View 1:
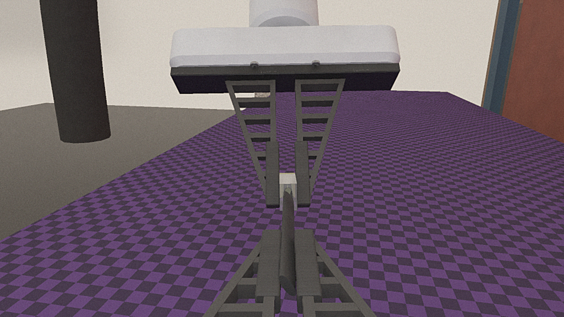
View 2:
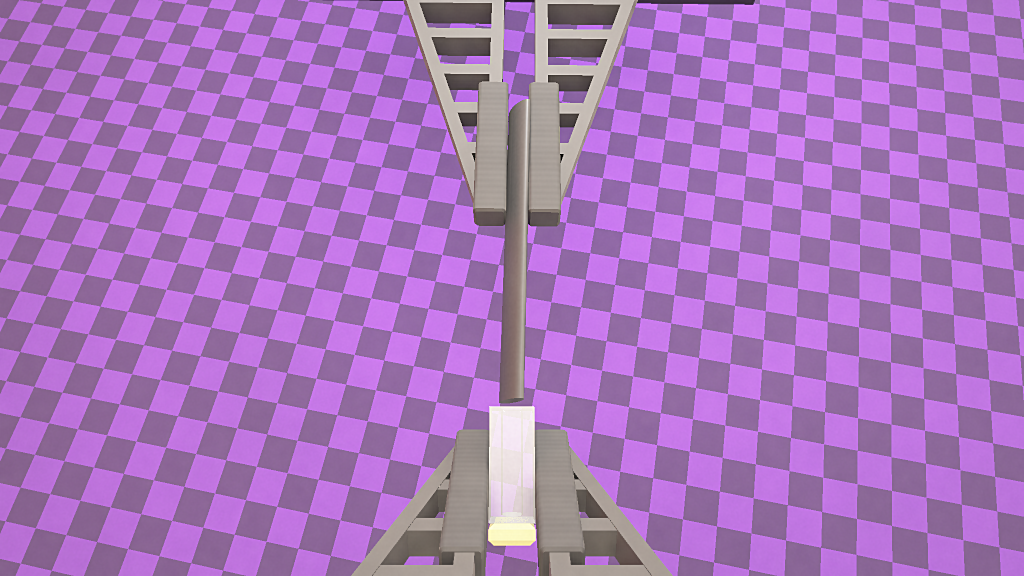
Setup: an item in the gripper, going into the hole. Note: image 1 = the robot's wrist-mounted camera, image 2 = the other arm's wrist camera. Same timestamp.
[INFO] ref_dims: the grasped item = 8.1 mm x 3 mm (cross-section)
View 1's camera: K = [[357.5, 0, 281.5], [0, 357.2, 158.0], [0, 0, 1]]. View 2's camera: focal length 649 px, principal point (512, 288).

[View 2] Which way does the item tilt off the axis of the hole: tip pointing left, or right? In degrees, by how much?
Left, 2 deg
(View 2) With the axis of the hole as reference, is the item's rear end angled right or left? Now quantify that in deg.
Right, 2 deg
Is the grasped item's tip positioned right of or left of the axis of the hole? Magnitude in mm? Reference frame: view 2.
0 mm
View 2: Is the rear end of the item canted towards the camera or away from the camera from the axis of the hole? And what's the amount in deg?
Away, 6 deg
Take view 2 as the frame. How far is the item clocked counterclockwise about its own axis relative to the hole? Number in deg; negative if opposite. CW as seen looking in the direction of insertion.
31
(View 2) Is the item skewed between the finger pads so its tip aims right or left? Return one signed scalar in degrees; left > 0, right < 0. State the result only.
1
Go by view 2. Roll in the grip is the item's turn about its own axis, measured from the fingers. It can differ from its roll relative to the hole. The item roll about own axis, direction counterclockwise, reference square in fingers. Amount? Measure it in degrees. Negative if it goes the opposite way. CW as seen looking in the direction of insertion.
31
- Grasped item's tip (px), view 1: (288, 197)
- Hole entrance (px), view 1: (288, 197)
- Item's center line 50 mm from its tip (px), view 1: (287, 254)
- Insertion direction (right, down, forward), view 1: [0.00, -0.18, 0.98]
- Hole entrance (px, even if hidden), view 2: (512, 409)
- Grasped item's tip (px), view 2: (511, 400)
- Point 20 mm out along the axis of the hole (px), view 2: (512, 308)
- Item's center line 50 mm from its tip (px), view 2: (517, 174)
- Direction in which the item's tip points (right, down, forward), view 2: [-0.03, 0.94, -0.34]
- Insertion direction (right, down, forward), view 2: [0.00, 0.97, -0.24]
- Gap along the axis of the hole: 2 mm
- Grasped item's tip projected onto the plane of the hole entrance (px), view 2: (511, 408)
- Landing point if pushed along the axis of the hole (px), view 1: (288, 196)
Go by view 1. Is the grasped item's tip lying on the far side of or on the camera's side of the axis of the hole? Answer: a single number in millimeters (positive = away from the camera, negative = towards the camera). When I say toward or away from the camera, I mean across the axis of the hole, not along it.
0
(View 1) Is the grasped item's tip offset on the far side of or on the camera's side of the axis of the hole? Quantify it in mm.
0 mm
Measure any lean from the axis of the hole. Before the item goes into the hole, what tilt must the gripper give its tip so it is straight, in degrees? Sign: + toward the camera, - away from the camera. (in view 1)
-6°
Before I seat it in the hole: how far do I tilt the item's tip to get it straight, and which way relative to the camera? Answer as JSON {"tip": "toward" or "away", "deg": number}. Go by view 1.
{"tip": "away", "deg": 6}
